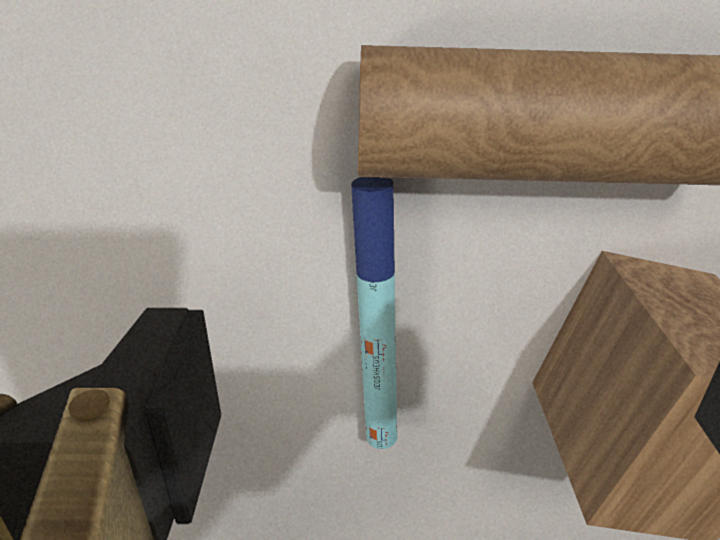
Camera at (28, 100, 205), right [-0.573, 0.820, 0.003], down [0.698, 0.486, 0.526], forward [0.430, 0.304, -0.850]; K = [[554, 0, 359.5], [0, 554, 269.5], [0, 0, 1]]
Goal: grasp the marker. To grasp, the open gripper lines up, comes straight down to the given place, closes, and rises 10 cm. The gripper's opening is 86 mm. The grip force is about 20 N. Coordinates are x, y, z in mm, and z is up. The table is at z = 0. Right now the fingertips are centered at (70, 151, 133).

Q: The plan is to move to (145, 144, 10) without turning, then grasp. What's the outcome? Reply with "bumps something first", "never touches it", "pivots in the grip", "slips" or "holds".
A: bumps something first

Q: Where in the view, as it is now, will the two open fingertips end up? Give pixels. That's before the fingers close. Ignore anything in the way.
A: (180, 269) and (387, 270)
